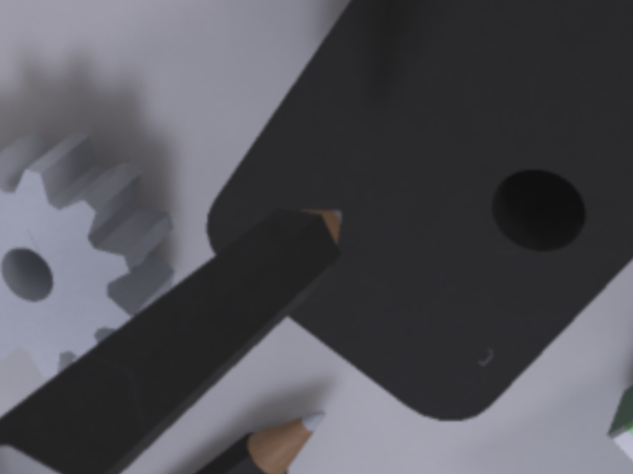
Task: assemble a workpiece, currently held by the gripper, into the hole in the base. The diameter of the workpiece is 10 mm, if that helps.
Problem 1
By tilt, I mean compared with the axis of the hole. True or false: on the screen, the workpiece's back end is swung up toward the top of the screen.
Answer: True
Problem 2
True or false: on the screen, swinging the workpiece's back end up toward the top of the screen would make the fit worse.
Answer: True
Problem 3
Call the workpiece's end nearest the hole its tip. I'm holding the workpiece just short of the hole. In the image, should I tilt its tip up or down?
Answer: Up
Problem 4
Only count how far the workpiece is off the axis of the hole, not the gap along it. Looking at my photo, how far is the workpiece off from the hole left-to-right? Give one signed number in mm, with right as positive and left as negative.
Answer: -20.7 mm
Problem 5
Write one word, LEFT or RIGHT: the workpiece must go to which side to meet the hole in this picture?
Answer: RIGHT
